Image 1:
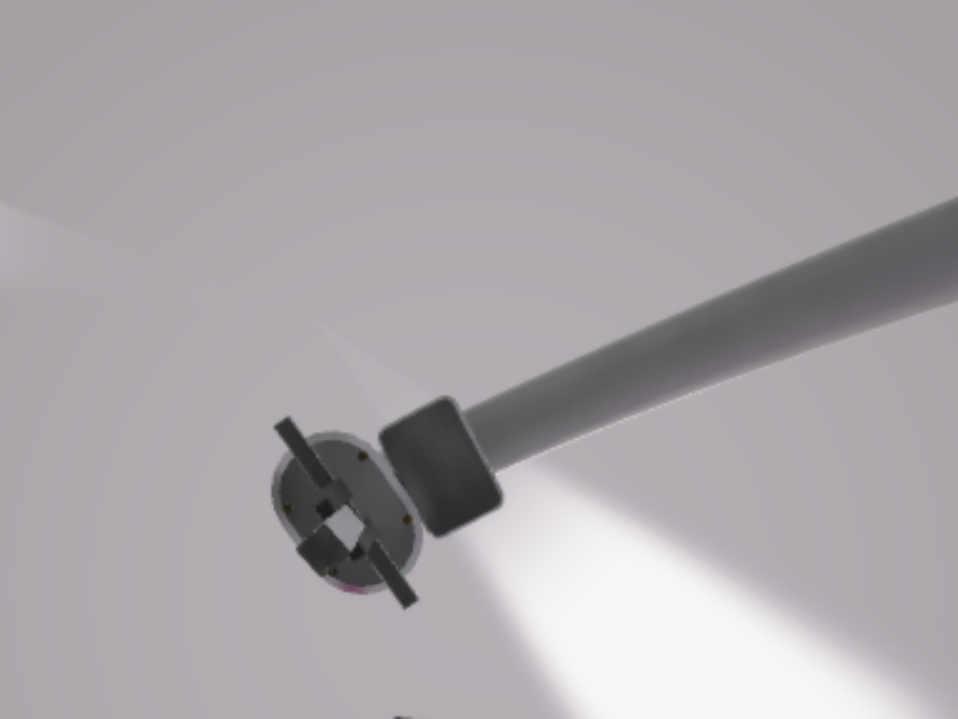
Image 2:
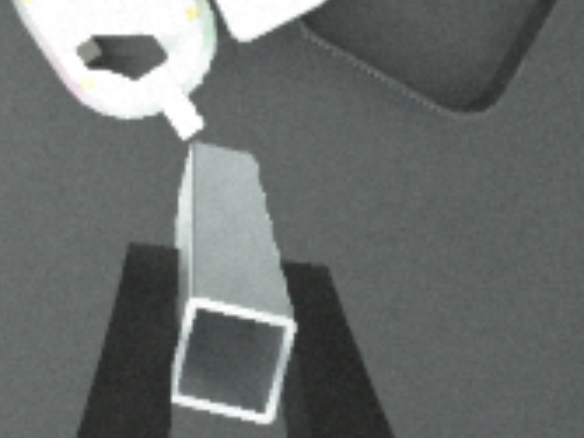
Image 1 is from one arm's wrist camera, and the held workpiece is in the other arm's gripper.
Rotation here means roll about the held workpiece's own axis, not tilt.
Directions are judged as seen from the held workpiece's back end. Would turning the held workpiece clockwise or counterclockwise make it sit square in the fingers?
counterclockwise
